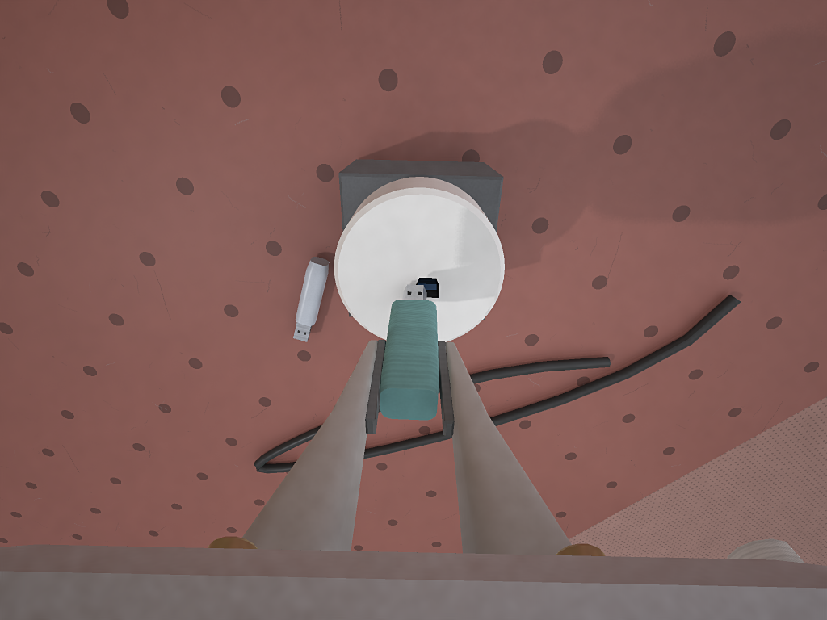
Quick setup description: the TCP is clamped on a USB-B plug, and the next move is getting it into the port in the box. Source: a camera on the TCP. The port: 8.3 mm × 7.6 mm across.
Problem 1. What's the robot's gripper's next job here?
Tilt the USB-B plug's back end 6° closer to the camera, pivoting on its leading end. Shift the USB-B plug 4.3 mm right and 1.3 mm closer to the camera. Then push it straight in.
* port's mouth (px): (427, 287)
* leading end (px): (414, 293)
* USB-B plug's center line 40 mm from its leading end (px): (410, 376)
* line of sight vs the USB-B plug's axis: 32°
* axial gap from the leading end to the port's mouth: 1.5 mm
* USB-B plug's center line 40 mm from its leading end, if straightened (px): (414, 363)
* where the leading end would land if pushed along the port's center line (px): (415, 291)
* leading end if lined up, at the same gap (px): (427, 289)
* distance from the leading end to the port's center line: 4.5 mm
